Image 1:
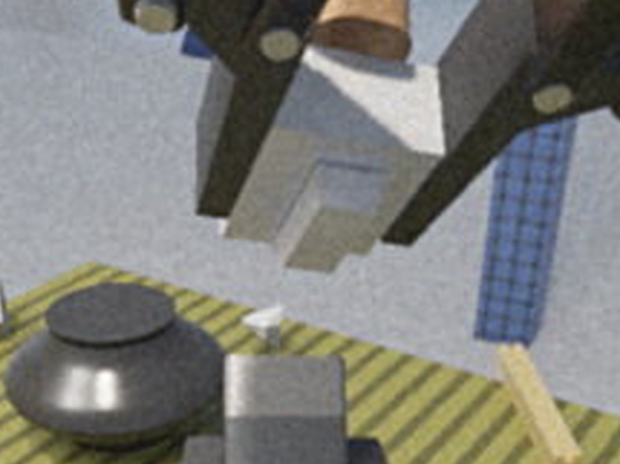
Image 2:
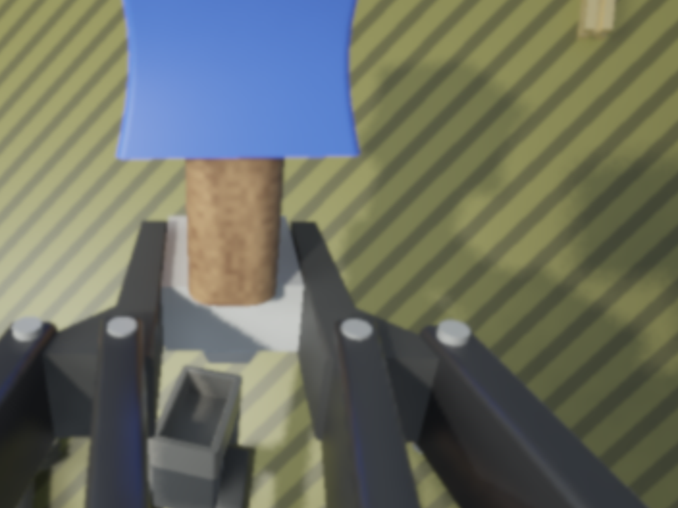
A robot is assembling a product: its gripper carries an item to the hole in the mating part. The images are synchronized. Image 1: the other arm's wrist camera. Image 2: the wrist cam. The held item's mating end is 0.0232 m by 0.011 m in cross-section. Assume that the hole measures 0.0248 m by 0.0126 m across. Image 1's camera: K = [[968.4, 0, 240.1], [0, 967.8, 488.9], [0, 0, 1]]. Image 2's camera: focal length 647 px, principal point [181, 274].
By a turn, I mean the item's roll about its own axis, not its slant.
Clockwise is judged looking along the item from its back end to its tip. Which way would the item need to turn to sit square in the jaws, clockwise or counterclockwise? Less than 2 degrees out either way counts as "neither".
neither
